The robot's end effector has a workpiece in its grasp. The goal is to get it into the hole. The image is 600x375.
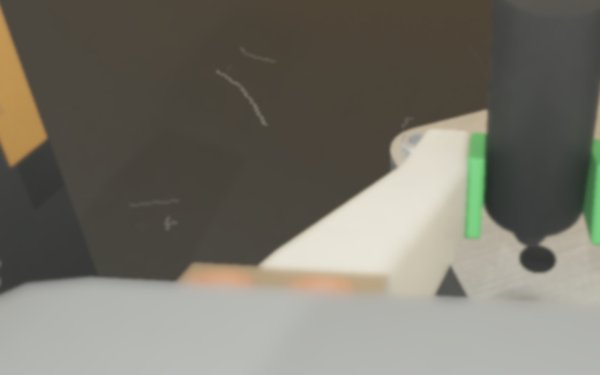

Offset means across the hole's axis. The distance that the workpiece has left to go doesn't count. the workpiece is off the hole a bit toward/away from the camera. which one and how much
toward, 3.0 mm
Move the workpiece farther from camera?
Yes
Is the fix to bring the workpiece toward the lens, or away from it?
Away from the lens, 3.0 mm.
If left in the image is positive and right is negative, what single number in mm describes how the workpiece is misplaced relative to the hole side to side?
+1.8 mm
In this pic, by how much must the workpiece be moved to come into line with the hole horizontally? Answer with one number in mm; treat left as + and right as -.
-1.8 mm
